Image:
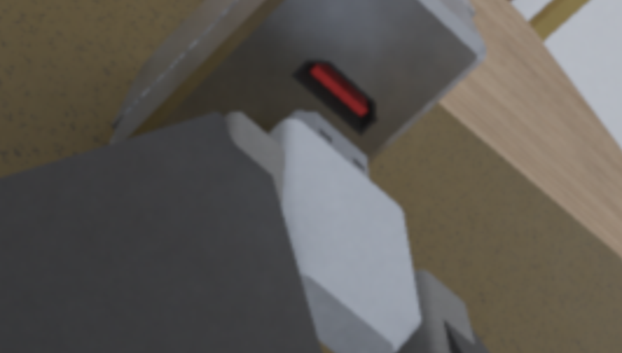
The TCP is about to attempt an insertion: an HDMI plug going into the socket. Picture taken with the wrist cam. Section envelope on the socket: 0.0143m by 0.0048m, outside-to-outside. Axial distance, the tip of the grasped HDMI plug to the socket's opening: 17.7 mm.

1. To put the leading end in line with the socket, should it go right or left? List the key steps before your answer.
Leading end at (329, 144), socket at (339, 93)
Gap along the axis ≈ 17.7 mm
Pushed straight in, it lands at (328, 86)
Its miss has a component of 10.8 px left
Scale that way ≈ 6.27 px/mm
Offset = 10.8 / 6.27 = 1.7 mm
Answer: Right

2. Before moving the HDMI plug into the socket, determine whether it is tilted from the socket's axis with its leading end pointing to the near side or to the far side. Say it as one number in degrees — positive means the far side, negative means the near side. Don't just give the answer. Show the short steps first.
Leading end at (329, 144)
30 mm back along its center line: (333, 296)
If it were straight, that would be at (333, 296)
The difference has a component of 0.0 px to the near side
At about 8.17 px/mm, that's 0.0 / 8.17 = 0.0 mm
Its back end leans asin(0.0 / 30) = 0° that way
Answer: 0

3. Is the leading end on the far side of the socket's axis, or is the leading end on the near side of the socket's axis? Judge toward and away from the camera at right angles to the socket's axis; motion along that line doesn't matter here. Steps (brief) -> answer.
Leading end at (329, 144), socket at (339, 93)
Gap along the axis ≈ 17.7 mm
Pushed straight in, it lands at (328, 86)
Its miss has a component of 7.6 px to the near side
Scale that way ≈ 5.69 px/mm
Offset = 7.6 / 5.69 = 1.3 mm
Answer: Near side

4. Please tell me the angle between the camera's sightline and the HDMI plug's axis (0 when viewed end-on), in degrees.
30 degrees

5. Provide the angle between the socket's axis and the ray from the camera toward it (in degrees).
27 degrees
